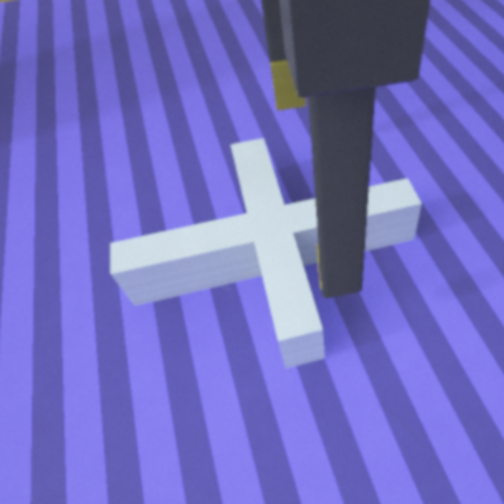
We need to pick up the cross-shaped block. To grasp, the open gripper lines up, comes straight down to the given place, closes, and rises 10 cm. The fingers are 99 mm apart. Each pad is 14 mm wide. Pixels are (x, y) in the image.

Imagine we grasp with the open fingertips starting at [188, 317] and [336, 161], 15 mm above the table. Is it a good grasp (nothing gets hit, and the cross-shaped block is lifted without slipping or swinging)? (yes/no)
yes
